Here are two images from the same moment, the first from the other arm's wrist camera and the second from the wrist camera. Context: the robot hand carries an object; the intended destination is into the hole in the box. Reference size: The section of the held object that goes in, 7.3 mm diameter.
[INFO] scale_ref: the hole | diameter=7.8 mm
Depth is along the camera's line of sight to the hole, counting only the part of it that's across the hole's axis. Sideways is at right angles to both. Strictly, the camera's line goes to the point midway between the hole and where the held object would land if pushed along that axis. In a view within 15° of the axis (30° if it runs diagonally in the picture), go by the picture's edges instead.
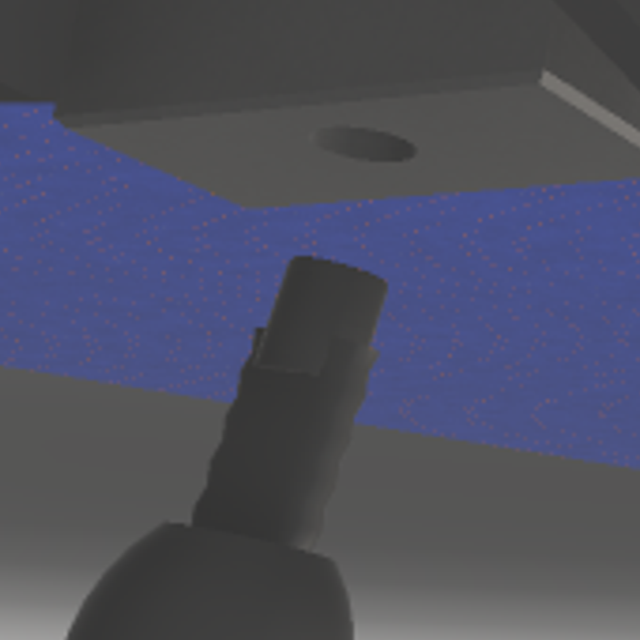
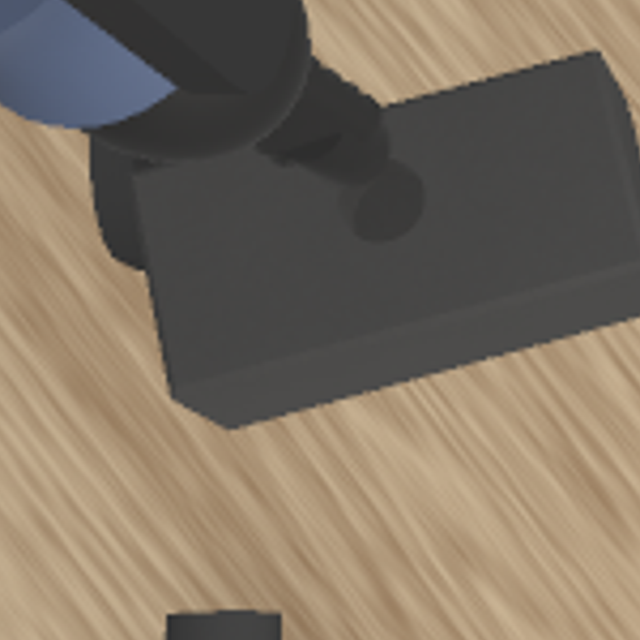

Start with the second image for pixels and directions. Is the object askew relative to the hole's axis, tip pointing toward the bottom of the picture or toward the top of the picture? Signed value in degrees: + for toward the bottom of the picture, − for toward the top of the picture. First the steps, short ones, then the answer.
Tip at [352, 148]
10 mm back along its center line: [297, 113]
If it were straight, that would be at [316, 111]
The difference has a component of 1.2 px toward the bottom of the picture
At about 11.84 px/mm, that's 1.2 / 11.84 = 0.1 mm
Its tail end leans asin(0.1 / 10) = 1° that way, so its tip points toward the top of the picture
Answer: -1
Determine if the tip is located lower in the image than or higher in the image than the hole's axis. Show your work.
Tip at [352, 148], hole at [381, 200]
Gap along the axis ≈ 10.8 mm
Pushed straight in, it lands at [387, 184]
Its miss has a component of 15.9 px toward the top of the picture
Scale that way ≈ 10.82 px/mm
Offset = 15.9 / 10.82 = 1.5 mm
Answer: Higher
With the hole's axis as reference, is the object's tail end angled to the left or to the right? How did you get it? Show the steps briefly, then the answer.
Tip at [352, 148]
10 mm back along its center line: [297, 113]
If it were straight, that would be at [316, 111]
The difference has a component of 20.0 px to the left
At about 12.39 px/mm, that's 20.0 / 12.39 = 1.6 mm
Its tail end leans asin(1.6 / 10) = 9° that way, so its tip points to the right
Answer: Left
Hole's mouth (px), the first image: [364, 144]
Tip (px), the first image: [340, 271]
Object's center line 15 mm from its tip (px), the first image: [276, 464]
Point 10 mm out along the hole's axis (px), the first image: [344, 267]
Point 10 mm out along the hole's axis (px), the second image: [348, 167]
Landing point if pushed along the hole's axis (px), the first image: [362, 138]
